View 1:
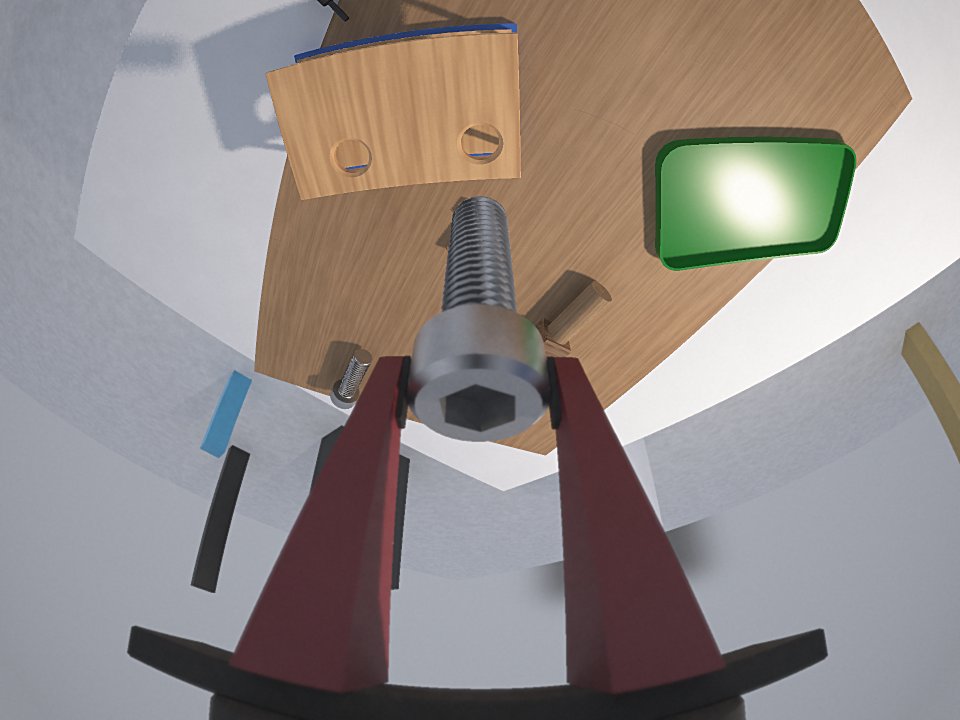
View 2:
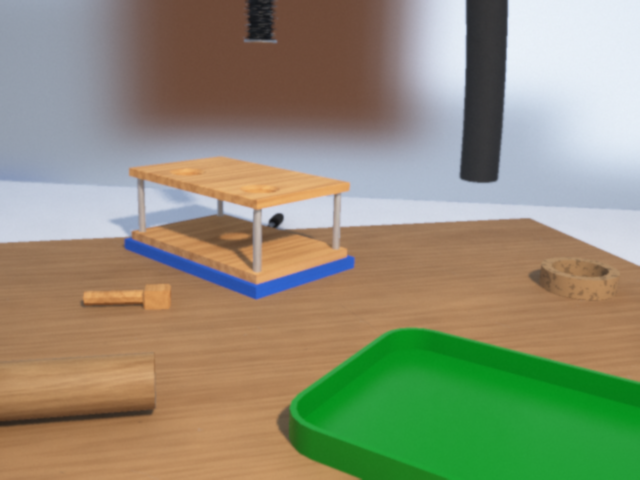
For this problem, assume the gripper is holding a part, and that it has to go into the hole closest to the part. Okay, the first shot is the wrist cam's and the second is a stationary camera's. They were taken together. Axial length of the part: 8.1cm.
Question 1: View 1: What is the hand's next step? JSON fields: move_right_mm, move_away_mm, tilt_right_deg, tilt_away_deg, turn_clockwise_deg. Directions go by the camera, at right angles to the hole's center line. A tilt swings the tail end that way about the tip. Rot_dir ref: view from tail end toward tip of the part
{"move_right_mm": 0.1, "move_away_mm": -0.1, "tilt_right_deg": 0, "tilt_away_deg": 0, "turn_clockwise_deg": 0}
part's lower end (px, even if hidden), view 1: (479, 219)
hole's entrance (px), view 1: (480, 143)
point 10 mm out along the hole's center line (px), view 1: (480, 149)
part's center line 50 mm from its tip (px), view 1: (478, 311)
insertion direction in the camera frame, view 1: [0.00, -0.75, 0.66]
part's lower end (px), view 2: (260, 42)
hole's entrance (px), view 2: (259, 188)
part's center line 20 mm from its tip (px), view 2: (260, 6)
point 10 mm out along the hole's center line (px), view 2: (259, 172)
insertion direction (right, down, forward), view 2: [-0.03, 0.96, 0.27]
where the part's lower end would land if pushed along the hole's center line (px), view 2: (259, 188)
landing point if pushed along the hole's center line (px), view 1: (479, 144)
